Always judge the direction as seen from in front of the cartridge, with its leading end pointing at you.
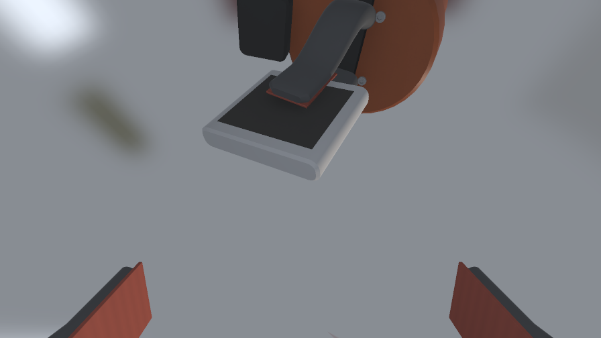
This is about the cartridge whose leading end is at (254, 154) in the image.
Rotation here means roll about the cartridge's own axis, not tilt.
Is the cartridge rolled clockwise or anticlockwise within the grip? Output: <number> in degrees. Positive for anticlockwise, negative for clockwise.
+9
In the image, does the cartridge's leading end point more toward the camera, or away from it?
toward
